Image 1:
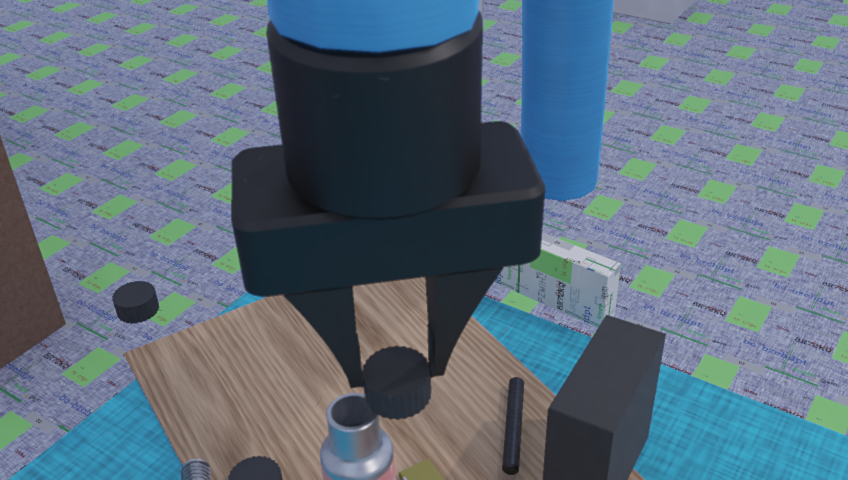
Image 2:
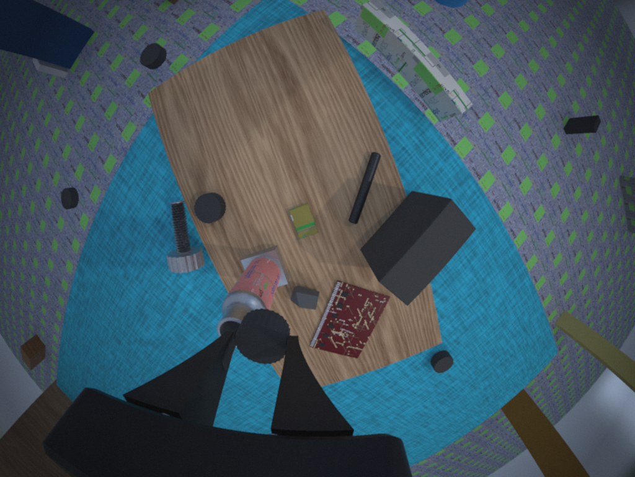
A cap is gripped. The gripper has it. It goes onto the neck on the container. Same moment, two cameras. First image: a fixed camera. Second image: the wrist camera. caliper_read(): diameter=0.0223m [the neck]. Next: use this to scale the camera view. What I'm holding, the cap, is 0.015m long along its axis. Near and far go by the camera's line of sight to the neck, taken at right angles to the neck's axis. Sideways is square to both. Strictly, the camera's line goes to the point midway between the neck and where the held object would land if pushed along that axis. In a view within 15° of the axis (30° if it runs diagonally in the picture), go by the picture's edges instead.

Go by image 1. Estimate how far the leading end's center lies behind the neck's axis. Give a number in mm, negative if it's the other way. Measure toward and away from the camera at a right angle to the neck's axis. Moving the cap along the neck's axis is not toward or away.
6.7
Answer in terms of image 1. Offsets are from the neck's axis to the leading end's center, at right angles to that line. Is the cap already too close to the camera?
No
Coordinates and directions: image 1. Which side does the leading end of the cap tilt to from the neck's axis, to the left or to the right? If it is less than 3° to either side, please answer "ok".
ok
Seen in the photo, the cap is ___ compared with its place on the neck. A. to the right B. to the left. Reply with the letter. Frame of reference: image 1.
A
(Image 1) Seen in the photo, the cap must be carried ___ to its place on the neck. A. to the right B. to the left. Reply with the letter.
B
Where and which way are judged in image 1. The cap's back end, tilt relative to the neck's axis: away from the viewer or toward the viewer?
toward
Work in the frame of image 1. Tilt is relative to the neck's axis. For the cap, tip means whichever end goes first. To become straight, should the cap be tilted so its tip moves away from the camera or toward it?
It should be tilted so its tip moves toward the camera.
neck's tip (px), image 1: [352, 411]
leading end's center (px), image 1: [398, 393]
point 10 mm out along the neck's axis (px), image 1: [350, 394]
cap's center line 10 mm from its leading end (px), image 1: [396, 377]
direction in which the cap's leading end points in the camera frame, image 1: [0.04, 0.78, 0.63]
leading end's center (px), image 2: [265, 329]
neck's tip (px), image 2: [233, 333]
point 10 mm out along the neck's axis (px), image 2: [229, 342]
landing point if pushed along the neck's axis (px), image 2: [265, 328]
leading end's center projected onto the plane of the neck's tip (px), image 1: [398, 395]
